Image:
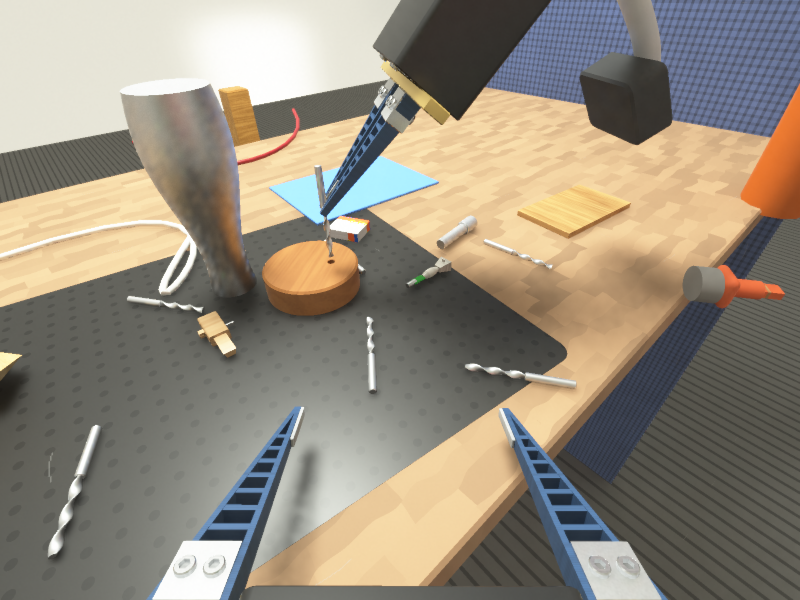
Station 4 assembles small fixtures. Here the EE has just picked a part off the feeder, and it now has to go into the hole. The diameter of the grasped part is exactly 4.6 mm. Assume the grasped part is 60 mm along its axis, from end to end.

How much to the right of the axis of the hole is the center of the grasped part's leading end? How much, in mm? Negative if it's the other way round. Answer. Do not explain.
0.5
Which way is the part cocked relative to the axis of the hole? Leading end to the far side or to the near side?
near side
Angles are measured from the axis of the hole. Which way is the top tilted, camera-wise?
Away from the camera.
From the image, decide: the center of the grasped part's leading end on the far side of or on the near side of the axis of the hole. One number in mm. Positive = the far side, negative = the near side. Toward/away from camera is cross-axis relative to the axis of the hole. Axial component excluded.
-10.3
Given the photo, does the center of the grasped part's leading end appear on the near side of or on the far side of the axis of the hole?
near side
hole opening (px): (331,261)
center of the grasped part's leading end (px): (331,256)
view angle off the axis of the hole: 57 degrees
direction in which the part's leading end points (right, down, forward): [0.06, 0.88, 0.47]
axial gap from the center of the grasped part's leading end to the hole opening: 10.4 mm
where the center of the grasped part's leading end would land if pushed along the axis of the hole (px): (333,269)
